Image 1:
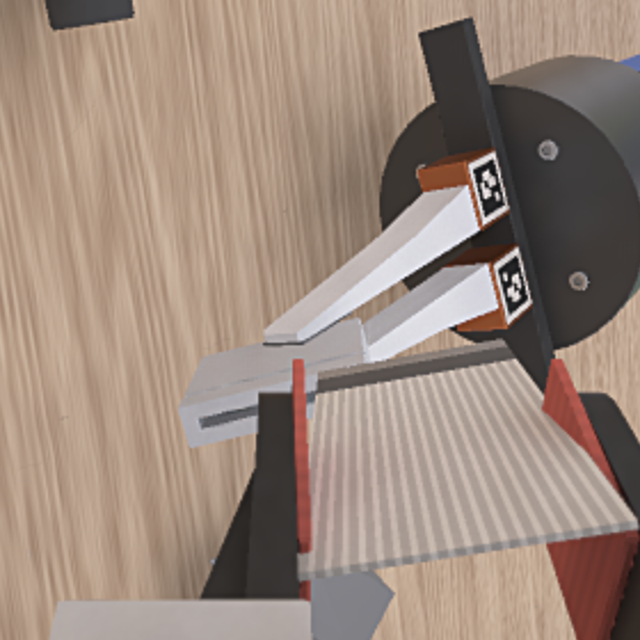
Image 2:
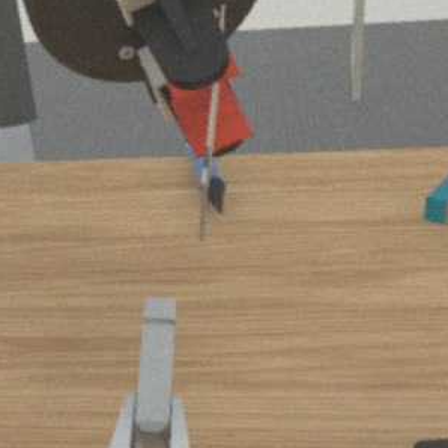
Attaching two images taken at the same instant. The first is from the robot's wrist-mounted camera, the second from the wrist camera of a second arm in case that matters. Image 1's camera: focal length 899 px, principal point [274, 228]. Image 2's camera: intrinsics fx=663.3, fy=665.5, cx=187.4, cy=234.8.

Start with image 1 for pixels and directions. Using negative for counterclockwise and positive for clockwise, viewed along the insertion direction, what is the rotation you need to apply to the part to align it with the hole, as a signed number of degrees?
-4°
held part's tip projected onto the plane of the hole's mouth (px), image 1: [400, 322]
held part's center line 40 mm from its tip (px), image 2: [216, 86]
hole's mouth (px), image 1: [276, 405]
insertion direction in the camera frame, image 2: [-0.05, 0.86, -0.51]

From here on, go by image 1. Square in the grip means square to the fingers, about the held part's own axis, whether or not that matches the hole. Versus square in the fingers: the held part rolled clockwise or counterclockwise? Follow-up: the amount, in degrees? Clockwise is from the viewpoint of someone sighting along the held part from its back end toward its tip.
counterclockwise, 12 degrees

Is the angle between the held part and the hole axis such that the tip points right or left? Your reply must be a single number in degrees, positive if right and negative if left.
+1

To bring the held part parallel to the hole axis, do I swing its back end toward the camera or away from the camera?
away

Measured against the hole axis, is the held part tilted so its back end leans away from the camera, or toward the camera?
toward
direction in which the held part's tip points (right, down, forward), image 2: [-0.10, 0.86, -0.51]
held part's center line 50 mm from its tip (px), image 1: [452, 513]
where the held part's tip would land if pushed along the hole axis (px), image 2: [199, 287]
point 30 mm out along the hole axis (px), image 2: [166, 221]
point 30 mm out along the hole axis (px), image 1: [260, 489]
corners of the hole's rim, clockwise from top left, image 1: [197, 419], [352, 381], [355, 391], [200, 429]
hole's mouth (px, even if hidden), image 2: [159, 324]
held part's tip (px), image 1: [410, 359]
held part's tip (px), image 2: [202, 214]
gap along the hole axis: 19.0 mm

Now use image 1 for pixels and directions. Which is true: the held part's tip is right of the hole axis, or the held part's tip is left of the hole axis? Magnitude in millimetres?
right, 19.6 mm

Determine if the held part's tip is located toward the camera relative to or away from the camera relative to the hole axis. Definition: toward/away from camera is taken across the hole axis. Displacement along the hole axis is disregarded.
toward

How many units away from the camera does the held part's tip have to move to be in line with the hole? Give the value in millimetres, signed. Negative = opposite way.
+13.6

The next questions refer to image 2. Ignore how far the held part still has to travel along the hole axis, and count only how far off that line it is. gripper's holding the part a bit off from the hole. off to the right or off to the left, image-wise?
to the right
